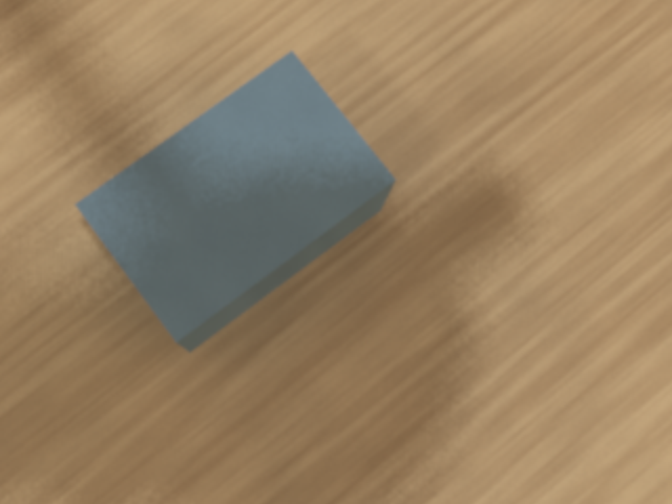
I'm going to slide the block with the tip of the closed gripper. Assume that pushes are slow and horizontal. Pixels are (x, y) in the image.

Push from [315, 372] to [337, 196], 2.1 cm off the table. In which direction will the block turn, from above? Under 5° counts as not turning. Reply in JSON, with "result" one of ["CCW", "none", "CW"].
{"result": "CCW"}
